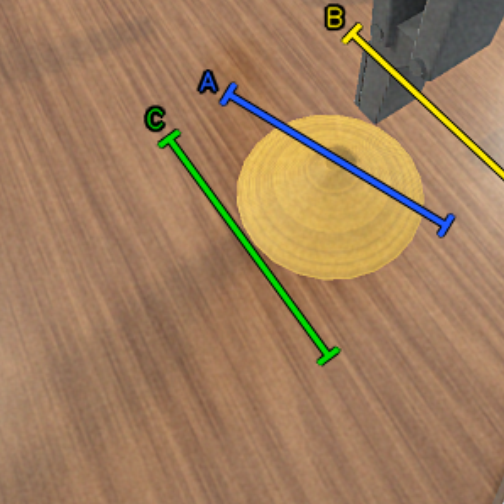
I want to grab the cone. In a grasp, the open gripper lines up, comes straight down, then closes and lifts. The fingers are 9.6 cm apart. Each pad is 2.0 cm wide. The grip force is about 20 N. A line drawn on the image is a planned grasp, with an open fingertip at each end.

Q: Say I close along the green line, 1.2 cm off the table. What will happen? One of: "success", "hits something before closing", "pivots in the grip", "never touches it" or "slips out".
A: never touches it
